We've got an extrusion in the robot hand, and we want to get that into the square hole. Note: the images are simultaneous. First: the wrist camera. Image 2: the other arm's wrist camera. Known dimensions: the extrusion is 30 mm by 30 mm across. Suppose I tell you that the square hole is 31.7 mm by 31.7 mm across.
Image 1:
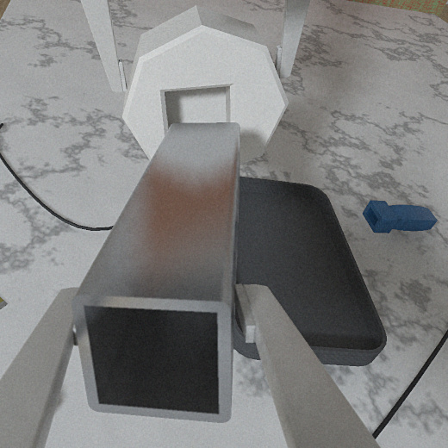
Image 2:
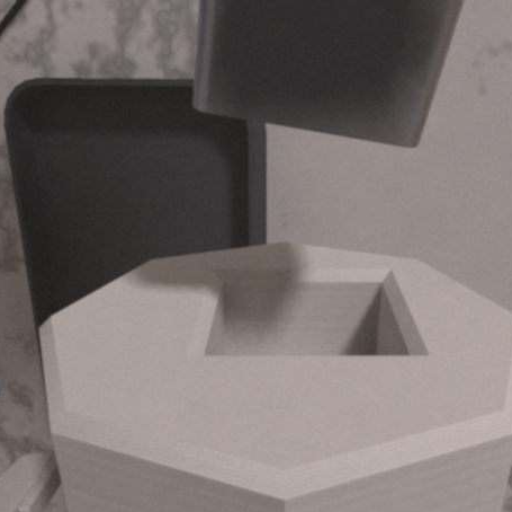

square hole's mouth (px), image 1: (199, 120)
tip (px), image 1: (205, 156)
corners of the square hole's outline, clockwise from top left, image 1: (164, 93), (230, 87), (230, 145), (169, 150)
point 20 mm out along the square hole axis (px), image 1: (202, 140)
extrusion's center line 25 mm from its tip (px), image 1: (199, 177)
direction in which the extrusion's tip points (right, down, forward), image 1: [0.15, -0.39, 0.91]
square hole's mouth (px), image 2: (304, 305)
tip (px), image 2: (307, 91)
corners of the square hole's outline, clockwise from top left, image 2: (221, 272), (382, 272), (413, 349), (201, 349)
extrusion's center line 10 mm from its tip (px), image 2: (321, 17)
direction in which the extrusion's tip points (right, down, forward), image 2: [-0.16, 0.75, 0.64]
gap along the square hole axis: 34.3 mm
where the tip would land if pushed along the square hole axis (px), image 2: (304, 306)
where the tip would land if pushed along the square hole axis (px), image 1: (199, 120)
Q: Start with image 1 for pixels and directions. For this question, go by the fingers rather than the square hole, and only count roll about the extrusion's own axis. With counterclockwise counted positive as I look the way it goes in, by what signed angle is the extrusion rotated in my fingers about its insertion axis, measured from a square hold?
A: 2.9°
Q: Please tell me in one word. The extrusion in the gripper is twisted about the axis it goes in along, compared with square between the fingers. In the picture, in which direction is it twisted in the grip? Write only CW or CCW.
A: CCW
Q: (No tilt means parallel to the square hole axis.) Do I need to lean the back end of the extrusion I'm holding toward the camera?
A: No.
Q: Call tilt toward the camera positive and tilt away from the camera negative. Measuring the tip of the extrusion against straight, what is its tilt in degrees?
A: -13.7°
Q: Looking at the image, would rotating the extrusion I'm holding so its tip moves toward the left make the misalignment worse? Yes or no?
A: No
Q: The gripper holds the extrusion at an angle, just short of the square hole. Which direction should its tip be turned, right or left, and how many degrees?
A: Left, 7.8 degrees
